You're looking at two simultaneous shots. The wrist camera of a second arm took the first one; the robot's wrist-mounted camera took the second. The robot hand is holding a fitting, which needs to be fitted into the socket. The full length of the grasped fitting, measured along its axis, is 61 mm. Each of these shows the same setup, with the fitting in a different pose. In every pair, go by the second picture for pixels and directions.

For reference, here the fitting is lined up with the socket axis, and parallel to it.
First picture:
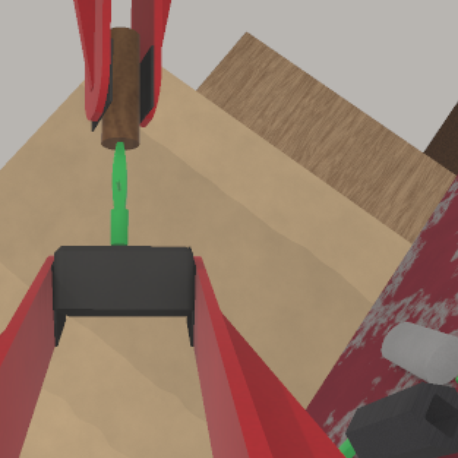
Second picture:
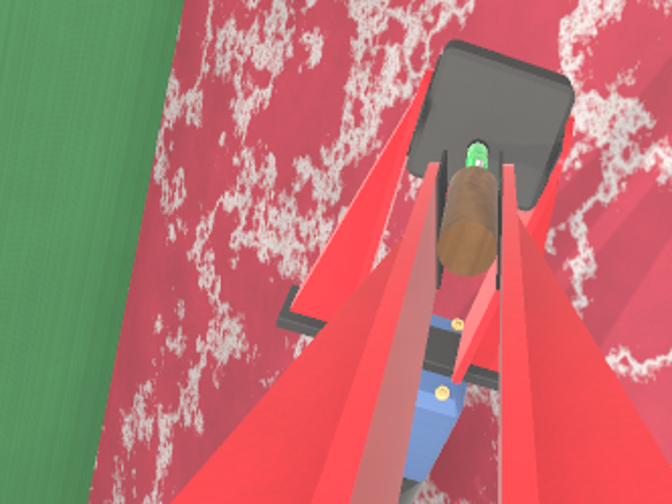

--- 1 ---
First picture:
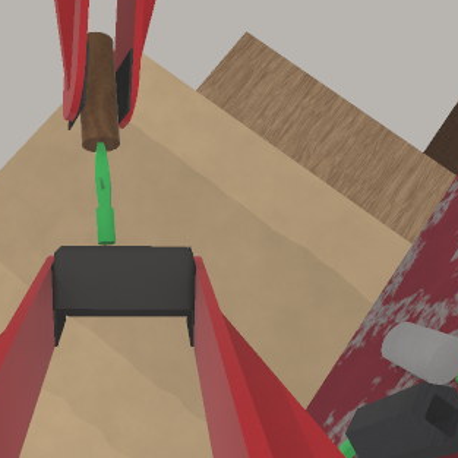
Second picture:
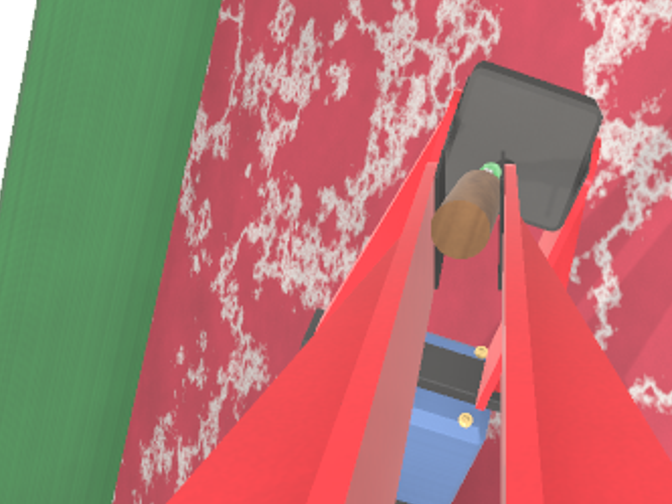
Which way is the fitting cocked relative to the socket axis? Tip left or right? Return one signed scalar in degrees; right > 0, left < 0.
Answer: 3

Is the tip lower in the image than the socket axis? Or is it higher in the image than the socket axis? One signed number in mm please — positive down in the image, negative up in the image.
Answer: 0.0

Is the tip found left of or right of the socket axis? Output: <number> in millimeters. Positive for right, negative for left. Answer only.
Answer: -3.5

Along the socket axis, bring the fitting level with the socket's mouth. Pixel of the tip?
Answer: (491, 169)

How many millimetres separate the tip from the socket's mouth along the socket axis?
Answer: 2.5 mm

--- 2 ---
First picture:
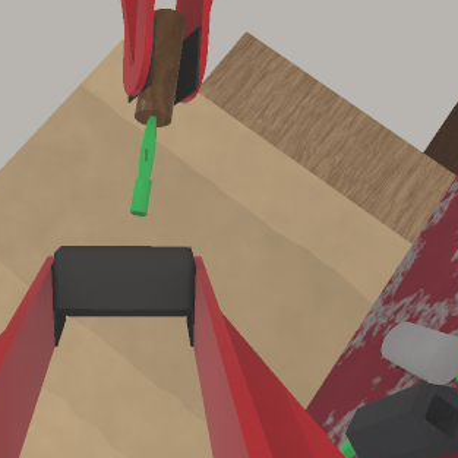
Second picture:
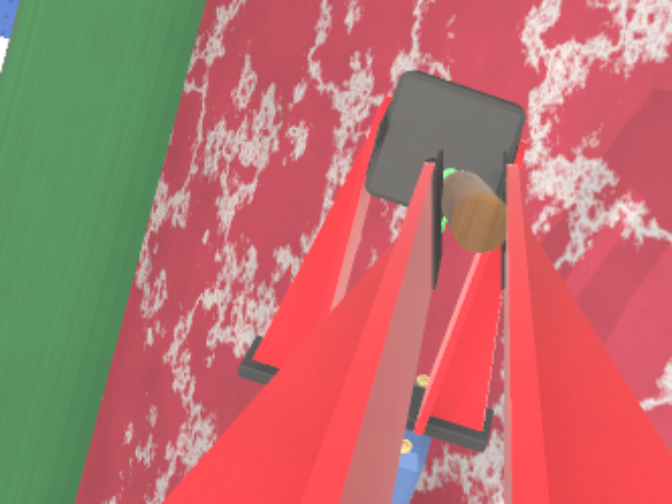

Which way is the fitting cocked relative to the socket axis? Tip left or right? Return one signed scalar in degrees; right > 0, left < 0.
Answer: -9

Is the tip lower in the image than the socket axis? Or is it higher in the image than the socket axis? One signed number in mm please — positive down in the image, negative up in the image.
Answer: 0.9

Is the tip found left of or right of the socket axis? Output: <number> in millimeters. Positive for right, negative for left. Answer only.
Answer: 5.2

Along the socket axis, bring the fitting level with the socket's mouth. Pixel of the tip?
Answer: (452, 171)

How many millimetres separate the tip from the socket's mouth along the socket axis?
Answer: 11.2 mm
